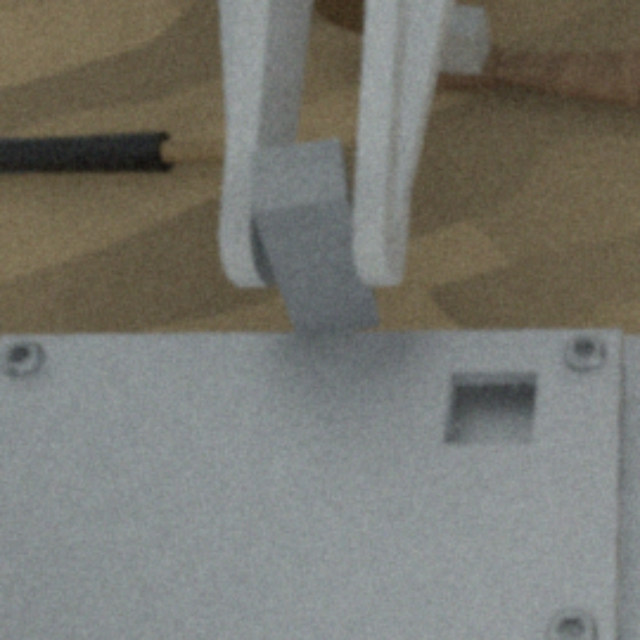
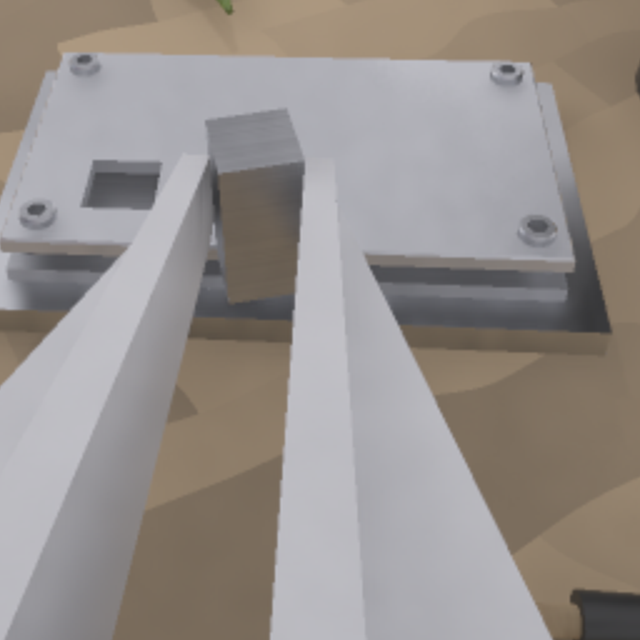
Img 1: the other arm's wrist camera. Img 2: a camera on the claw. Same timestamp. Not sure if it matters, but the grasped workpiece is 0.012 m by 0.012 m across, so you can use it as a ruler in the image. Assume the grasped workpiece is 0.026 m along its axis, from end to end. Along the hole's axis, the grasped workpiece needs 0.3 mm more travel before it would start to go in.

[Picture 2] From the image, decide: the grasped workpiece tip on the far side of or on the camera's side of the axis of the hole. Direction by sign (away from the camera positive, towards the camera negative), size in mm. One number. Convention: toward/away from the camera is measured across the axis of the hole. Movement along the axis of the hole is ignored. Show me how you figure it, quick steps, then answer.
Picture 2: tip at [260, 269], hole at [122, 184]
Picture 1: tip at [336, 303], hole at [491, 407]
Let g be the gap along the axis, d the offset away from picture 2's camera, and s the offset to the right in picture 2
s ≈ 21.4 mm
In picture 2 it looks -16.2 mm out along the axis: 0.75 g + 0.66 d - 0.05 s = -16.2
In picture 1 it looks 20.1 mm out along the axis: 0.6 g - 0.8 d + 0.06 s = 20.1
Solving: g = 0.3 mm, d = -23.3 mm
So: -23.3

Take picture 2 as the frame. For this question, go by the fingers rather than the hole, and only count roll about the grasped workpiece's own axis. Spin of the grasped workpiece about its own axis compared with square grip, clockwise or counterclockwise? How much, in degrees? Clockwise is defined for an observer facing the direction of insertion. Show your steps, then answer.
Across its tip, its midline runs from [222, 275] to [297, 263]
Square in the fingers, that would run from [222, 268] to [298, 270]
So it's rolled about 14° counterclockwise
So: Counterclockwise, 14°

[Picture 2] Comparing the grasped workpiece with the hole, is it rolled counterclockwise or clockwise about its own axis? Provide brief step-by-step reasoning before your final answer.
Across its tip, its midline runs from [222, 275] to [297, 263]
Matched to the hole, that would run from [222, 268] to [298, 270]
So it's rolled about 14° counterclockwise
So: Counterclockwise
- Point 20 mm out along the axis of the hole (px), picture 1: [472, 314]
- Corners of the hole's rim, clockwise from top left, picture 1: [451, 372], [538, 371], [532, 444], [441, 444]
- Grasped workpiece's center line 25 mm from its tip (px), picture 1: [299, 181]
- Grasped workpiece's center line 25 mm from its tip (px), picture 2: [254, 147]
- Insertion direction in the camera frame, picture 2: [0.03, 0.74, 0.67]
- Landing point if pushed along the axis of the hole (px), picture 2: [260, 271]
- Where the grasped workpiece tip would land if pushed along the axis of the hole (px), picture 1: [337, 305]
